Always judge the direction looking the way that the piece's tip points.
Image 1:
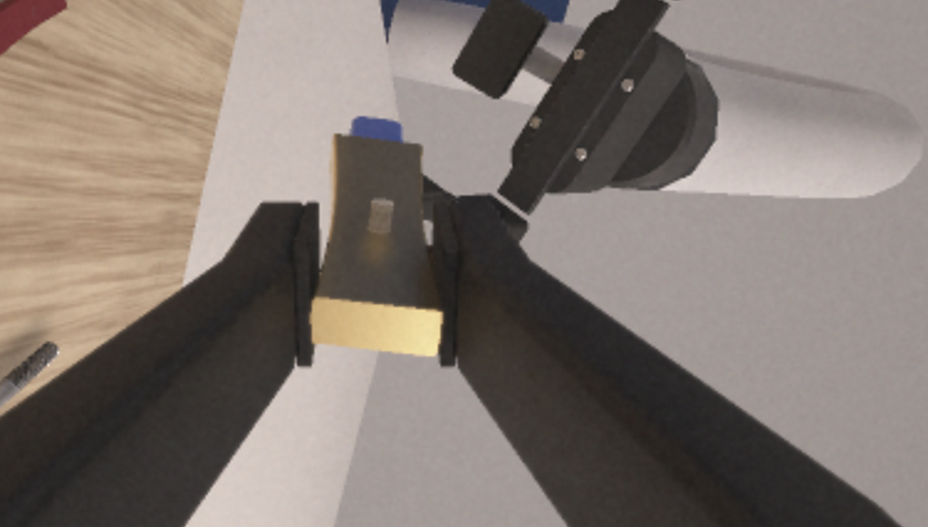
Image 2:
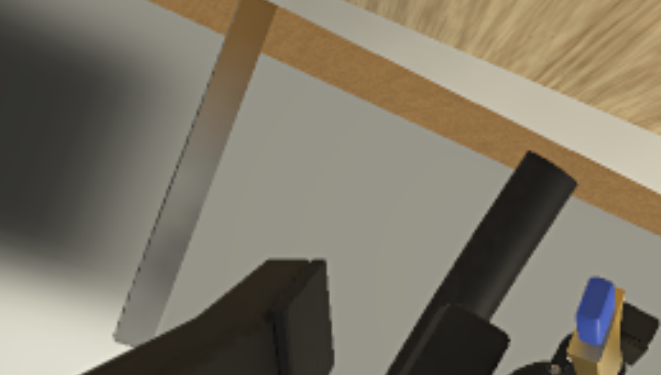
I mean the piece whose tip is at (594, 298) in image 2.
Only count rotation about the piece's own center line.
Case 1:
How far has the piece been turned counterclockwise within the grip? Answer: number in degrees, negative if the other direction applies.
-7.9
